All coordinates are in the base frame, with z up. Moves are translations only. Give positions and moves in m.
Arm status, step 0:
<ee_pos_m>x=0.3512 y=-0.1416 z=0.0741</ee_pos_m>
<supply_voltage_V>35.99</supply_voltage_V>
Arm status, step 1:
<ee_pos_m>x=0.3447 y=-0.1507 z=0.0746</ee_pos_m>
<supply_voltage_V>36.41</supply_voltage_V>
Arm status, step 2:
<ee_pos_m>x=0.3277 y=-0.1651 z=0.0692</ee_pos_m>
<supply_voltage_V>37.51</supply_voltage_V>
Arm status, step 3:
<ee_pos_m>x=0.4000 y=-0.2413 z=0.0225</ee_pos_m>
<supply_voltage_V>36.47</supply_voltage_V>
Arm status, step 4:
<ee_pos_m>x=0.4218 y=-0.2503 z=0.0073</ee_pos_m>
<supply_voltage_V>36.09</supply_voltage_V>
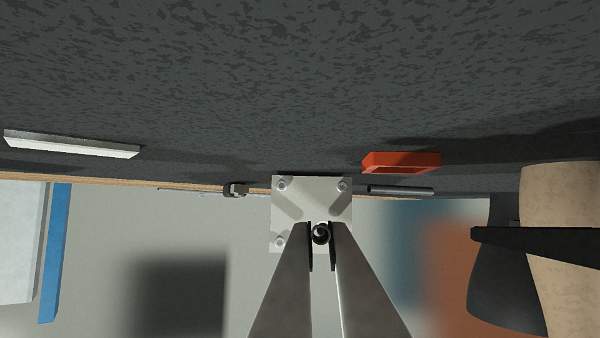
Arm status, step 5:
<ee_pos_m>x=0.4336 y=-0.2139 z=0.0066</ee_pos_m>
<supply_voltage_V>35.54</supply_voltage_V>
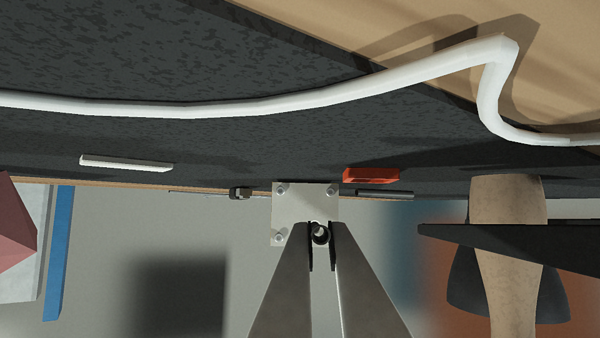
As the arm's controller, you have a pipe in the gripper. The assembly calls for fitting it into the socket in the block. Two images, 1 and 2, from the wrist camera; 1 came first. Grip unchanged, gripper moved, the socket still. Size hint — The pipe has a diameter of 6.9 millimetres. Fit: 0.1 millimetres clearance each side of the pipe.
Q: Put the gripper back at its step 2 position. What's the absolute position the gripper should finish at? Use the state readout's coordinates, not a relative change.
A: x=0.3277 y=-0.1651 z=0.0692

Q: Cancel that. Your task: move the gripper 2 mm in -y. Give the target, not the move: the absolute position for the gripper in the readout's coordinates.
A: x=0.4336 y=-0.2159 z=0.0066

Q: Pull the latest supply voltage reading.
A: 35.54 V
